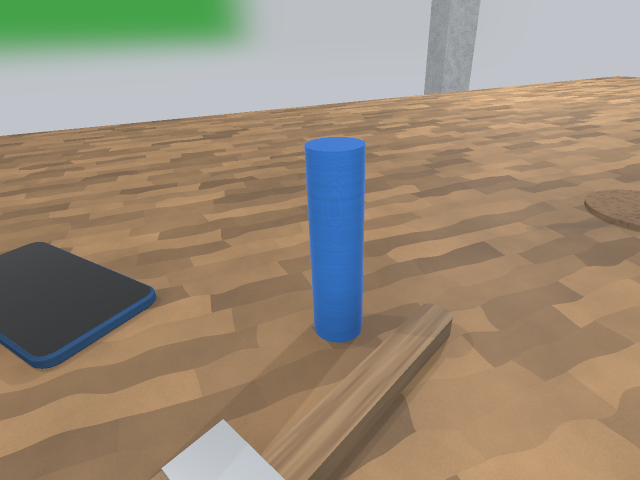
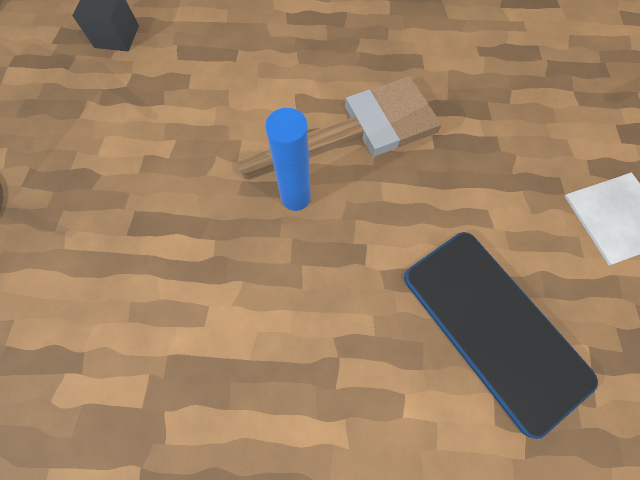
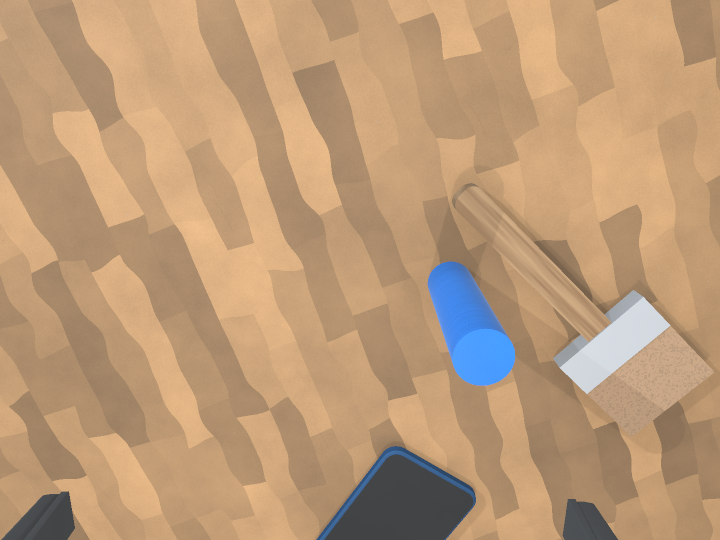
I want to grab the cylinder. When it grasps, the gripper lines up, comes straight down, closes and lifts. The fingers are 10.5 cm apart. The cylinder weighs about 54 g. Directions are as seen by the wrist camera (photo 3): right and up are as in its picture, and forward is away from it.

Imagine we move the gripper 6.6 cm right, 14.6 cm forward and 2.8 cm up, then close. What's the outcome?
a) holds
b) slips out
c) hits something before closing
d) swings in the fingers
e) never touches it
a
